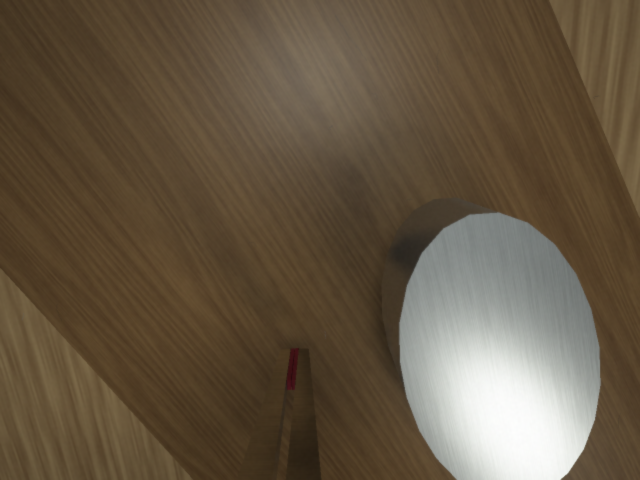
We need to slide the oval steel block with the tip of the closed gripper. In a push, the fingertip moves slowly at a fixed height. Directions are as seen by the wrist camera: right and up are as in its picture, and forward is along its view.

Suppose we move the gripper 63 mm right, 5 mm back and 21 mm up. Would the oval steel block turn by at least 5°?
Yes

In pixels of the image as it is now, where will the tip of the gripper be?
(432, 309)

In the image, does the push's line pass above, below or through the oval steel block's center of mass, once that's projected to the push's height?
Above it

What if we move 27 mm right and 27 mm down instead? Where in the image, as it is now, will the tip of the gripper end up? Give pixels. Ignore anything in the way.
(352, 408)

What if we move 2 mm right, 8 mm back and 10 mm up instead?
(297, 335)

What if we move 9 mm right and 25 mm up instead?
(315, 299)

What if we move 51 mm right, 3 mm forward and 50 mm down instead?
(402, 453)

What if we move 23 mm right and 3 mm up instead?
(343, 344)
